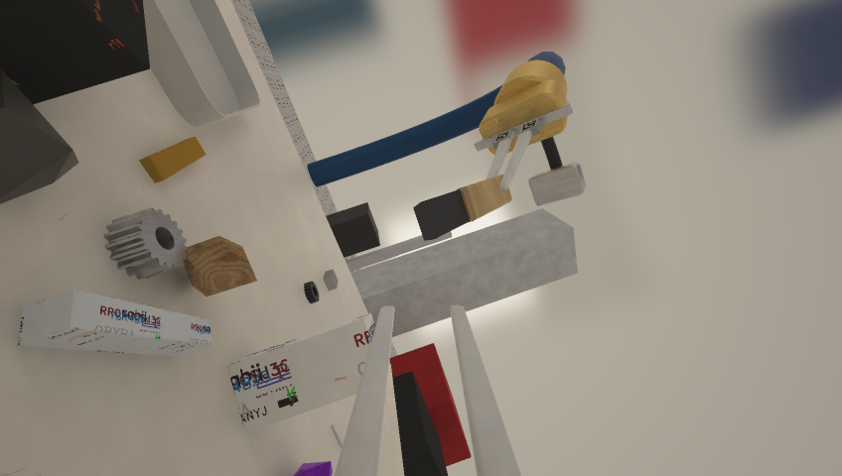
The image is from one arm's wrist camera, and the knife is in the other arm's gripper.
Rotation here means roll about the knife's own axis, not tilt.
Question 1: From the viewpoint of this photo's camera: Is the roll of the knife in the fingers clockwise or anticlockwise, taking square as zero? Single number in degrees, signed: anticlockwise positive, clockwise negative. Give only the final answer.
0.1
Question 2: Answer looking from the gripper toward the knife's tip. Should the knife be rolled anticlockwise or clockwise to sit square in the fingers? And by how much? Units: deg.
Anticlockwise, 0.1°
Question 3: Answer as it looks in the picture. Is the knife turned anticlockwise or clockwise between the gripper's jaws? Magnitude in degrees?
Anticlockwise, 0.1°
